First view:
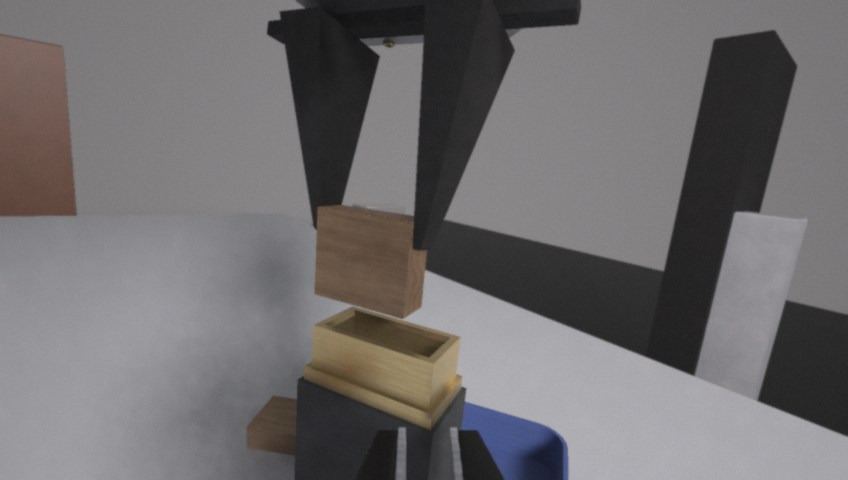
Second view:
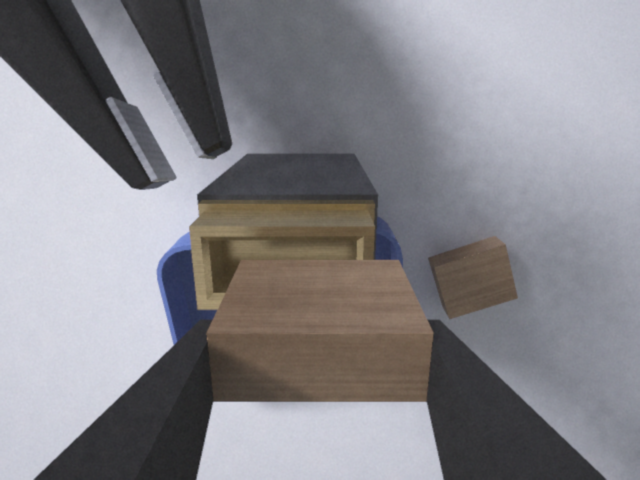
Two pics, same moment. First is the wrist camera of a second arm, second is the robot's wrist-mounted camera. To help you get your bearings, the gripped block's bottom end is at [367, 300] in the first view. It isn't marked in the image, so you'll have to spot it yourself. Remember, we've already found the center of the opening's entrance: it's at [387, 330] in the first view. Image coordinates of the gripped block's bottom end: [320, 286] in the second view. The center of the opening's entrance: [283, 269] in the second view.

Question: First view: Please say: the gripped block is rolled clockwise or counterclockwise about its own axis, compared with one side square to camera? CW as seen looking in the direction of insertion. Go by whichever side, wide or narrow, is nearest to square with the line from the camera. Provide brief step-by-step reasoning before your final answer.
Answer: Across its leading end, its midline runs from [326, 289] to [412, 313]
Square to the camera, that would run from [314, 298] to [418, 303]
So it's rolled about 32° clockwise
Answer: clockwise
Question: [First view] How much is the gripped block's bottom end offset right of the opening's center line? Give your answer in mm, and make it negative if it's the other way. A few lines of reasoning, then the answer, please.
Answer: Leading end at [367, 300], opening at [387, 330]
Gap along the axis ≈ 9.5 mm
Pushed straight in, it lands at [365, 323]
Its miss has a component of 22.1 px left
Scale that way ≈ 2.58 px/mm
Offset = 22.1 / 2.58 = 8.6 mm
Answer: -8.6
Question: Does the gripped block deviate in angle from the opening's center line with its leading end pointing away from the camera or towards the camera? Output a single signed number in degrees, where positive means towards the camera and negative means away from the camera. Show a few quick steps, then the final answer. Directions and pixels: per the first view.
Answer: If it were straight, the gripped block would be seen about 70° from end-on
It's seen about 70° from end-on
Its rear end leans 70 - 70 = 0°
Answer: 0
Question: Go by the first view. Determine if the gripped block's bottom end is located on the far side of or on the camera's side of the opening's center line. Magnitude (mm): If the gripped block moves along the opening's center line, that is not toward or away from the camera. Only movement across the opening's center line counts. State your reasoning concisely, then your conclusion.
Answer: The first view: leading end at [367, 300], opening at [387, 330]
The second view: leading end at [320, 286], opening at [283, 269]
Let g be the gap along the axis, d the offset away from the first view's camera, and s the offset to the right in the first view
s ≈ -8.5 mm
In the first view it looks 10.9 mm out along the axis: 0.91 g + 0.41 d + 0.01 s = 10.9
In the second view it looks 10.2 mm across the axis (right is positive): 0.68 d - 0.73 s = 10.2
Solving: g = 9.4 mm, d = 5.9 mm
Answer: far side, 5.9 mm
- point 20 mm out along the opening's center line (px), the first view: [391, 280]
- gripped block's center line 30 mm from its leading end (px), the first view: [372, 225]
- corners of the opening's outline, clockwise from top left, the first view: [330, 324], [355, 311], [445, 337], [427, 354]
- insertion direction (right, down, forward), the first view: [-0.09, 0.98, 0.19]
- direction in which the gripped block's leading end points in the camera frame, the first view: [-0.09, 0.98, 0.19]
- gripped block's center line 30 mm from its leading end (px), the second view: [320, 353]
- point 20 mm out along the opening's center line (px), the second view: [276, 303]
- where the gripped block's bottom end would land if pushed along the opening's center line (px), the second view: [320, 271]
